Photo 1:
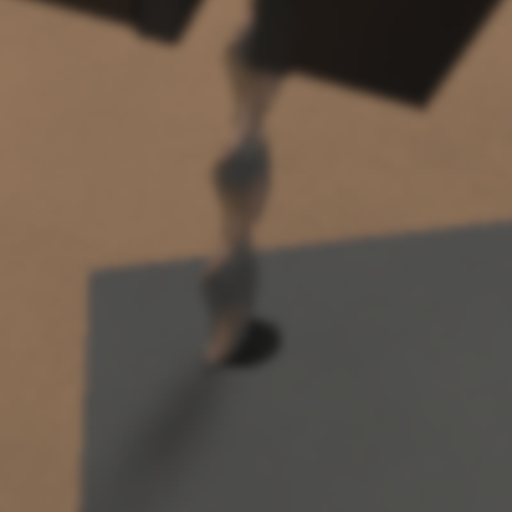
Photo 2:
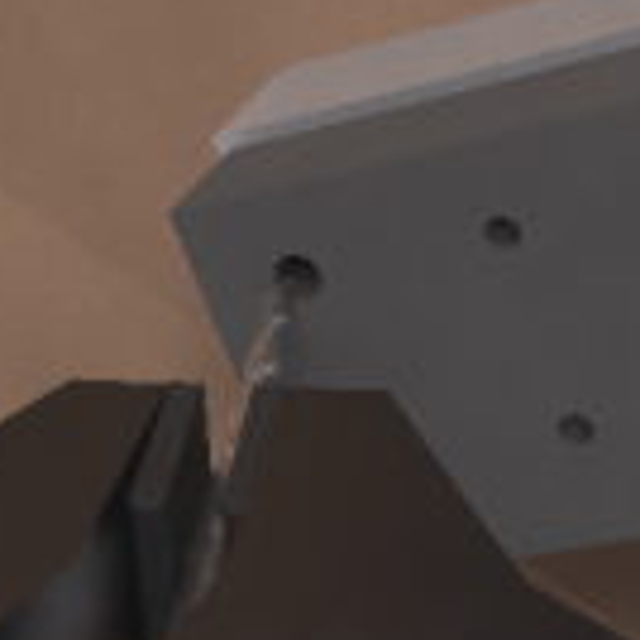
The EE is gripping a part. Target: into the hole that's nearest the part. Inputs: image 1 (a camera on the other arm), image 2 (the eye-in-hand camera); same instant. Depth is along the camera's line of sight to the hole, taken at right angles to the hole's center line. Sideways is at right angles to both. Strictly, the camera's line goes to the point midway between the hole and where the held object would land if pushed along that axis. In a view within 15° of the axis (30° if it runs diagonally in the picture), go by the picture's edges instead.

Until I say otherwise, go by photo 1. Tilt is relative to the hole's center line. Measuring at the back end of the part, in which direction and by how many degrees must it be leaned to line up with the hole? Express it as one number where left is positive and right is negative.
+12°
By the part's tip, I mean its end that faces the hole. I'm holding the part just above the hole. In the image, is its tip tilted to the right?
No
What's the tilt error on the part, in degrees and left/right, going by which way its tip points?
12° left
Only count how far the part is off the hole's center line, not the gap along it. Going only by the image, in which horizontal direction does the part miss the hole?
Leftward
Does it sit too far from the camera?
No.
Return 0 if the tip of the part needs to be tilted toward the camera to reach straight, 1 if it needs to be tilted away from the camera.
0
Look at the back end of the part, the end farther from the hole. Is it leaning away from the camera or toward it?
Toward it
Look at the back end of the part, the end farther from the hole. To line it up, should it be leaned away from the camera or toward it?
Away
